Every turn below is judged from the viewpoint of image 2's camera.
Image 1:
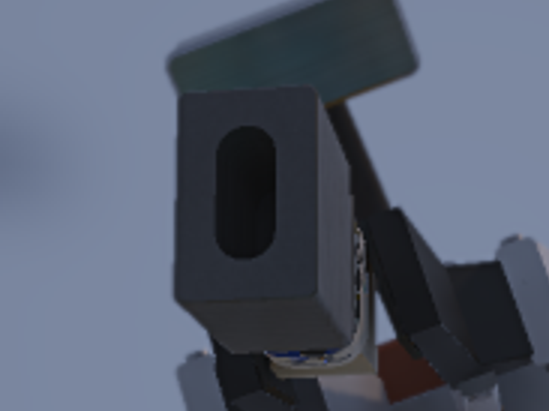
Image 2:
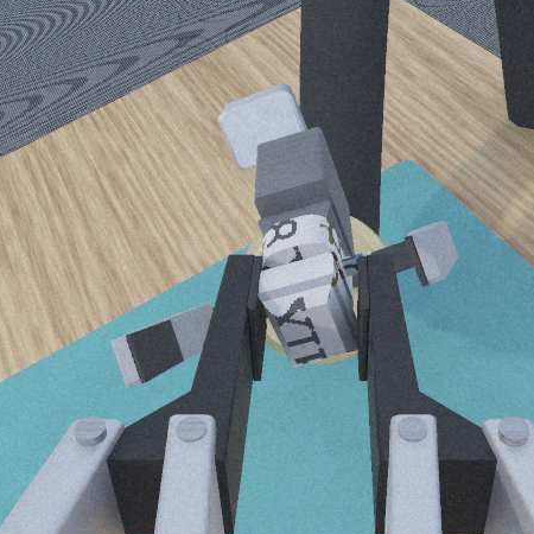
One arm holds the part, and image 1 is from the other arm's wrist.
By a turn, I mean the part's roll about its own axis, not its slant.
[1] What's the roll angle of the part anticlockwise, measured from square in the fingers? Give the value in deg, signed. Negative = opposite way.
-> 16.8
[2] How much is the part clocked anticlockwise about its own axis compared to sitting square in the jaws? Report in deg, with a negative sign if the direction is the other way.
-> 16.8
